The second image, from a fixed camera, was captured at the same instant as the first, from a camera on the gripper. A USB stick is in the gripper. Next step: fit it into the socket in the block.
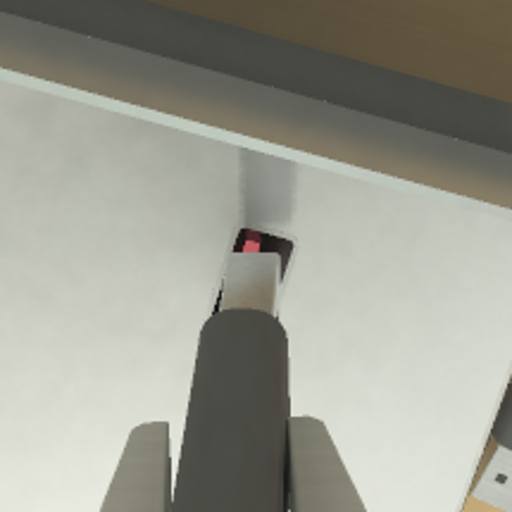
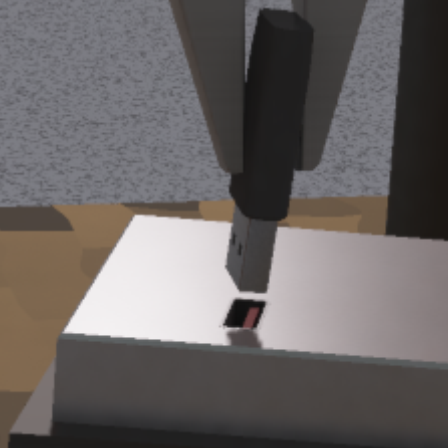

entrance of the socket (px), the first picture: [248, 294]
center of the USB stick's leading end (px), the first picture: [255, 312]
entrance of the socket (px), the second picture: [245, 313]
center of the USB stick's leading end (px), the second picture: [245, 280]
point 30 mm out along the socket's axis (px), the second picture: [259, 128]
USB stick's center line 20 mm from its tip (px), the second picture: [265, 156]
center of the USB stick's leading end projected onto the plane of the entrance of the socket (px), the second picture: [242, 317]
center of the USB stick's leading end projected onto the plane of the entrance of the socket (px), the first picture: [254, 277]

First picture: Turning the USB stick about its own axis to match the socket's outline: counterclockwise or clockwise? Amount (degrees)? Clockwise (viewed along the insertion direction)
18° clockwise

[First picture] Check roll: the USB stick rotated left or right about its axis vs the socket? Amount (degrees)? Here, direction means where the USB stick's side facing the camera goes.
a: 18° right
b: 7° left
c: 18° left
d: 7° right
c

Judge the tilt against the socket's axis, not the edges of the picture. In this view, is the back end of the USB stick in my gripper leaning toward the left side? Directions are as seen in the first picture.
Yes

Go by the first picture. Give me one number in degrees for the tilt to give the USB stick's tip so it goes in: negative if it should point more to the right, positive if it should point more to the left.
+5°

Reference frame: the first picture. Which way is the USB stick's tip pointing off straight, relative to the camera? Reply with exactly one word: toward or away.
toward

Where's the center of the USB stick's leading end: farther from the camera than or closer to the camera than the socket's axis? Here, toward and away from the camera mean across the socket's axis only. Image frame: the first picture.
closer

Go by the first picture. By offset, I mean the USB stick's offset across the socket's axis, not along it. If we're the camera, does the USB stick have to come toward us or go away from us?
away from us
